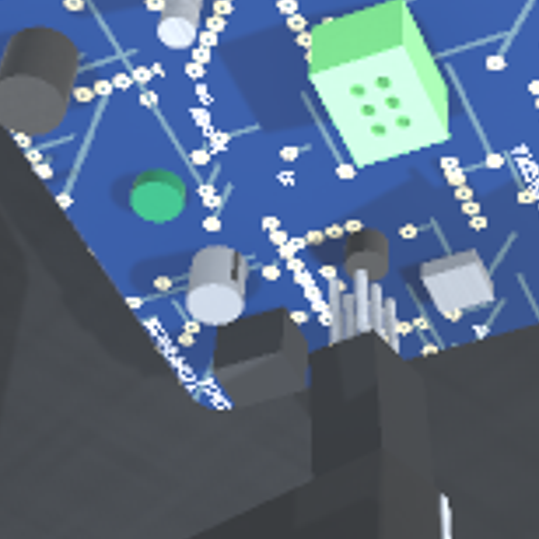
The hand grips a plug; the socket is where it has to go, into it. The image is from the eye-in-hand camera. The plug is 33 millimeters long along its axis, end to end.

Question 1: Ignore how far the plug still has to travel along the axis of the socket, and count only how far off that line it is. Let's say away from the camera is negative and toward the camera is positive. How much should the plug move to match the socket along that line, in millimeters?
+5 mm

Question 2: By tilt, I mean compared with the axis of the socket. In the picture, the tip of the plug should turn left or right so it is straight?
right

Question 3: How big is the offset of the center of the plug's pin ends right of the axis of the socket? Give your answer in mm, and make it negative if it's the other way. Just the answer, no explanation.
-1

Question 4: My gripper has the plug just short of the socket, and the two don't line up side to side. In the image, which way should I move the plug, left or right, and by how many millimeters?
Right, 1 mm

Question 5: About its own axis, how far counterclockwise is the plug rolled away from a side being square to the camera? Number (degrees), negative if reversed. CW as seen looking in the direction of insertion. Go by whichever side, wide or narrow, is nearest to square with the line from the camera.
27.0

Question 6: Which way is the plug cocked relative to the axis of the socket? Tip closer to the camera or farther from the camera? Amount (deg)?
10.1 degrees closer
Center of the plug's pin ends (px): (361, 292)
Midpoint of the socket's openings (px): (380, 107)
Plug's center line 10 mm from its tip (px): (368, 396)
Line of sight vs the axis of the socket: 38.5 degrees
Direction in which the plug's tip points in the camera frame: [-0.04, -0.67, 0.74]

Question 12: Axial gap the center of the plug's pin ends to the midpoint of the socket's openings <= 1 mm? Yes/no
No
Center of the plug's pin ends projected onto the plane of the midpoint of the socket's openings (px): (364, 150)
